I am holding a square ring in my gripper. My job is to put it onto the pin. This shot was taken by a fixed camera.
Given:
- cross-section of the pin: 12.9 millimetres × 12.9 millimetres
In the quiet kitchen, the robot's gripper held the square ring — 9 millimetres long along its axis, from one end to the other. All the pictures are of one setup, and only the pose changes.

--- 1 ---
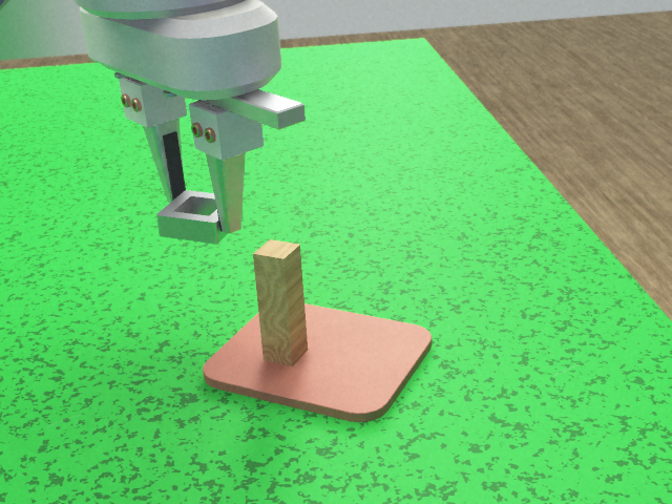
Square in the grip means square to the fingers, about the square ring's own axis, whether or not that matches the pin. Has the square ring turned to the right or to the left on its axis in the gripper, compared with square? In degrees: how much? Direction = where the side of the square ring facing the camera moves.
31° right
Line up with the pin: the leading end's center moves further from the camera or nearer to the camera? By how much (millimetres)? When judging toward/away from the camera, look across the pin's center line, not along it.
22.0 mm nearer
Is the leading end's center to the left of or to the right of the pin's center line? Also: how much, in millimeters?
27.0 mm left
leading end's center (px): (201, 227)

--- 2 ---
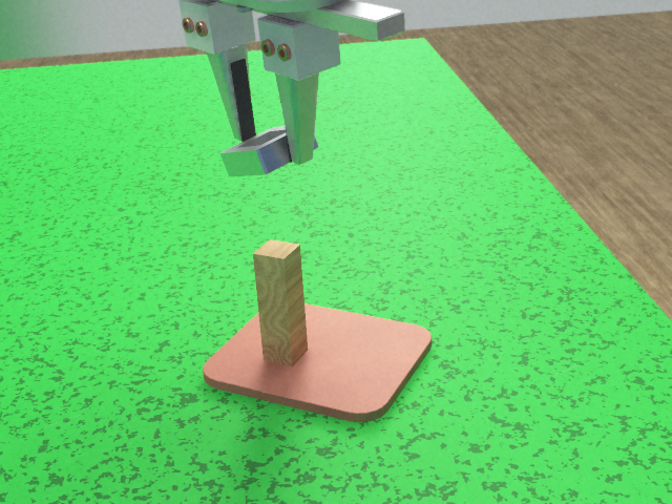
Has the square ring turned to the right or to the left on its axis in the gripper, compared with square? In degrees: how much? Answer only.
1° right
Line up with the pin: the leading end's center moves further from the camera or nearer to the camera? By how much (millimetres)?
0.9 mm further
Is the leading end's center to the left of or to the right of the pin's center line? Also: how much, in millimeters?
1.6 mm right
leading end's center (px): (273, 162)

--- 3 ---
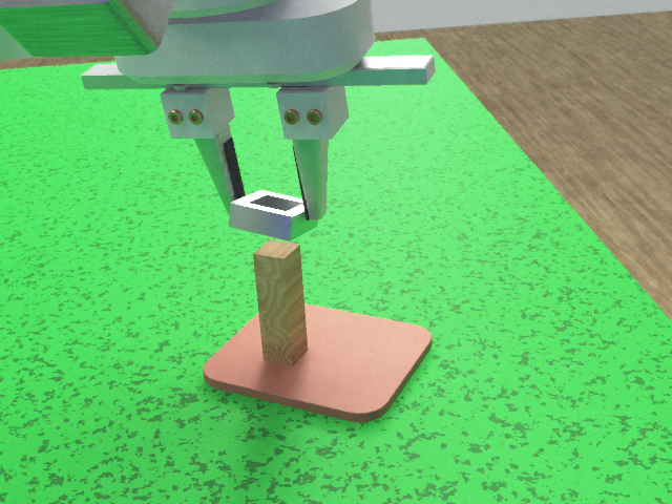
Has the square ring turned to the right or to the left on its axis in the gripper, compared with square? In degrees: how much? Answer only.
1° left
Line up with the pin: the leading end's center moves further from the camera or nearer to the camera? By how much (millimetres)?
0.2 mm nearer
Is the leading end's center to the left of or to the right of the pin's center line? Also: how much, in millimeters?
0.3 mm left
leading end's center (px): (273, 226)

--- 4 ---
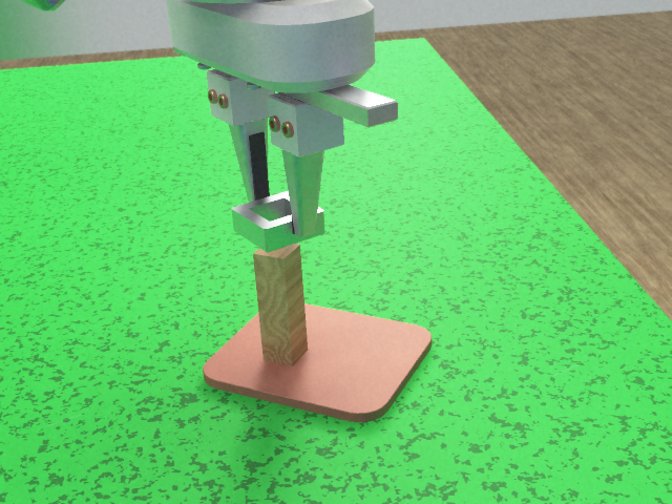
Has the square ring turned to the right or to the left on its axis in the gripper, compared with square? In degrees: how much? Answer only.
0°
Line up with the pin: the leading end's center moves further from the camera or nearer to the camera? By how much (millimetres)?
1.9 mm further
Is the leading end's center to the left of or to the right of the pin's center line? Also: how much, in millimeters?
1.4 mm right
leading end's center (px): (279, 232)

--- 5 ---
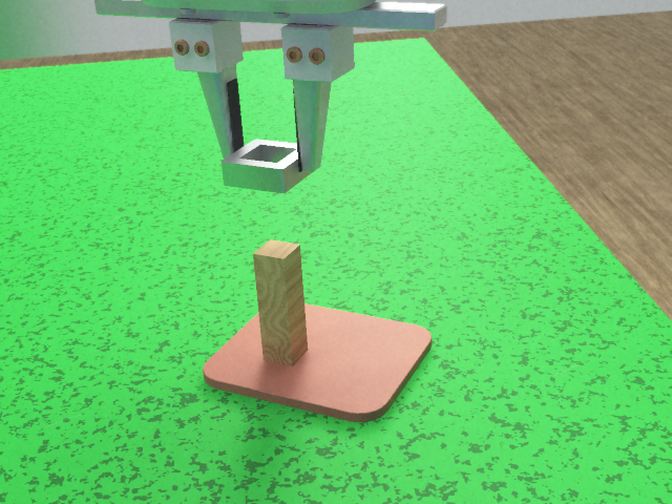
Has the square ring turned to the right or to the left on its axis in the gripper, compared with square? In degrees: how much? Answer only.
0°
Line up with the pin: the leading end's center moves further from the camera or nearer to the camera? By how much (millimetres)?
0.0 mm
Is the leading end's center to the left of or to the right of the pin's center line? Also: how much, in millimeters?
0.0 mm
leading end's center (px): (270, 177)

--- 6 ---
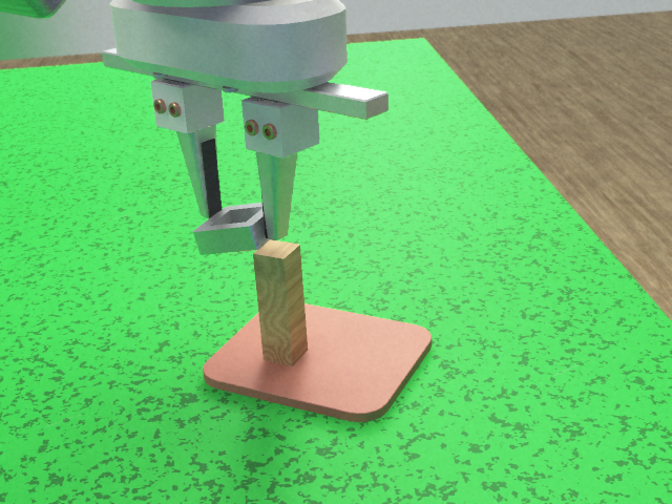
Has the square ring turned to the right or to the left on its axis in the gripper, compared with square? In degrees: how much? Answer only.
19° right
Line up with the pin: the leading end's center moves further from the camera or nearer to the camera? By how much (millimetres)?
3.9 mm further
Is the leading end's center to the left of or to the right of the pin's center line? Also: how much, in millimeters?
11.2 mm left
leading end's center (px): (244, 239)

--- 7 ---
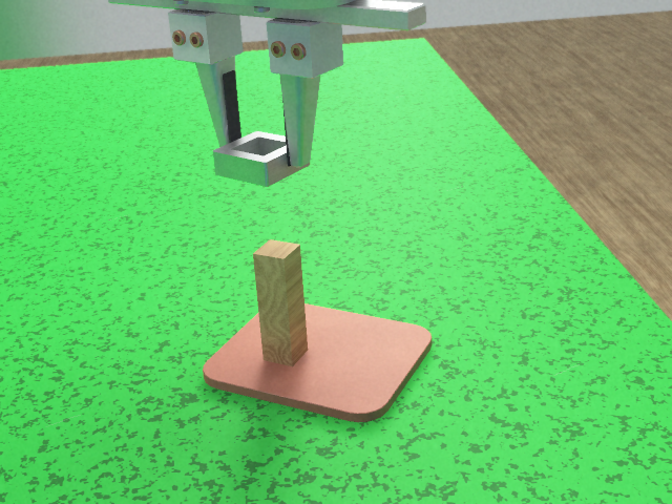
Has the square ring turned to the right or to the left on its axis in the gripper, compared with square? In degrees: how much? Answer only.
1° left
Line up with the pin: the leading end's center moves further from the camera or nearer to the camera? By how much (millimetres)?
3.9 mm nearer
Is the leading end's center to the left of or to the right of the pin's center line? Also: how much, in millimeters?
2.4 mm left
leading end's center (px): (263, 170)

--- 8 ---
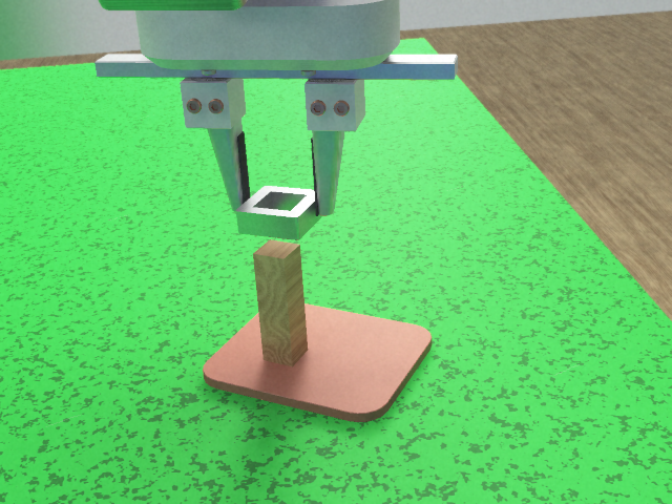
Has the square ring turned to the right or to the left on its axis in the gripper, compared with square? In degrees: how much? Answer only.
10° left
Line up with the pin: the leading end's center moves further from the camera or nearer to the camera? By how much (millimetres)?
5.0 mm nearer
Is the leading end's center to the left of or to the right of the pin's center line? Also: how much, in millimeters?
3.0 mm right
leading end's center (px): (282, 223)
